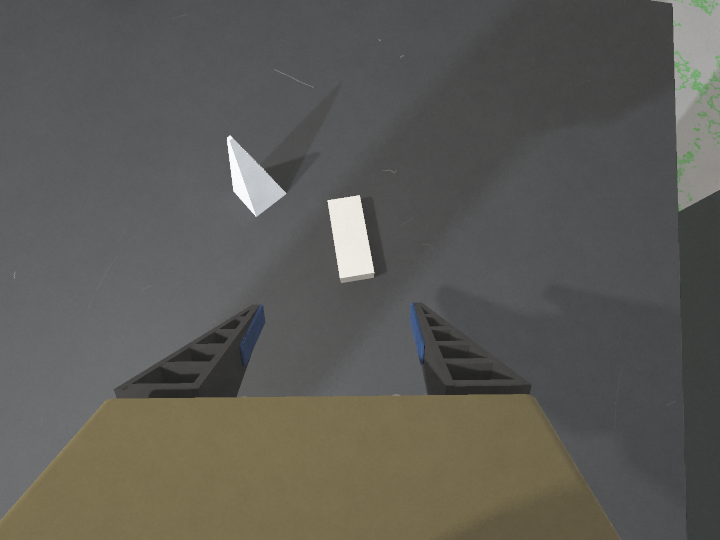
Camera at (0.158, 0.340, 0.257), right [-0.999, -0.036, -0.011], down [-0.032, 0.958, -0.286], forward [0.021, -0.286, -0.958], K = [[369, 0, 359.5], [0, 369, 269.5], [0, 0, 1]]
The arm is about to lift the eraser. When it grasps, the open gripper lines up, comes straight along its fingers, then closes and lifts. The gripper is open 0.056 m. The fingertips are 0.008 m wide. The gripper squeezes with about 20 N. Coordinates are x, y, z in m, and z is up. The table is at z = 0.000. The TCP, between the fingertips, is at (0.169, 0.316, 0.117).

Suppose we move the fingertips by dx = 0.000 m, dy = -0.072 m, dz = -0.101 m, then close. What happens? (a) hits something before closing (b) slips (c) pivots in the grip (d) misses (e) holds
b
